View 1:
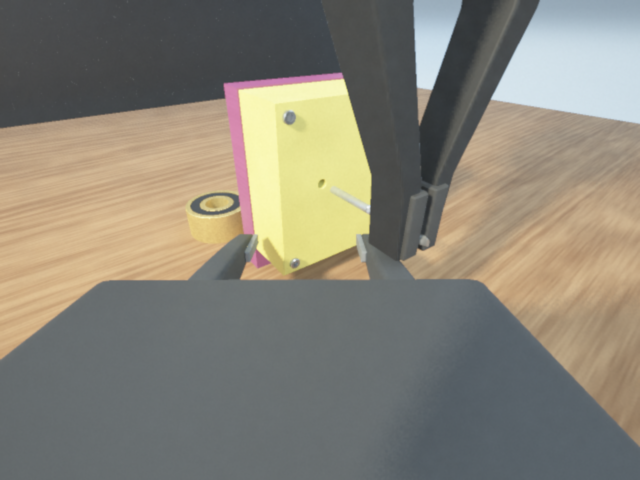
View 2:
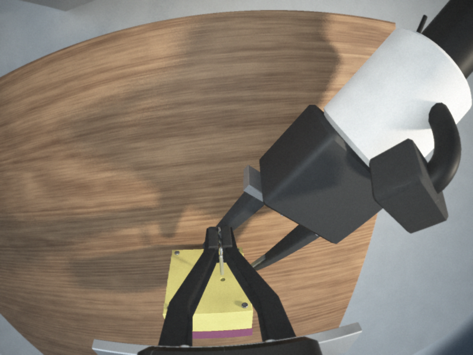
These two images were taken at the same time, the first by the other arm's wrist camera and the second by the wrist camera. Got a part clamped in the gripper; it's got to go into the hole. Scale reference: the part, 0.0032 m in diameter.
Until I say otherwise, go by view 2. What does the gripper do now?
It's lined up and straight, so guide it straight in.
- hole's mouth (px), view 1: [322, 183]
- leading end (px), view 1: [332, 189]
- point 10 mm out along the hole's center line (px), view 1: [336, 192]
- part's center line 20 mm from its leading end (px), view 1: [366, 208]
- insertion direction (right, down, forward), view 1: [-0.59, -0.45, 0.68]
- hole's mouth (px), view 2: [222, 279]
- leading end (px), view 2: [222, 274]
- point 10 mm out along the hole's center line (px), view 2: [222, 271]
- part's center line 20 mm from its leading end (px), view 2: [221, 256]
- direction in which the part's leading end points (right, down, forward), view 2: [0.01, 0.90, 0.44]
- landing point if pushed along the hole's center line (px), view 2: [222, 279]
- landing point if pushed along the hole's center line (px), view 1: [322, 183]
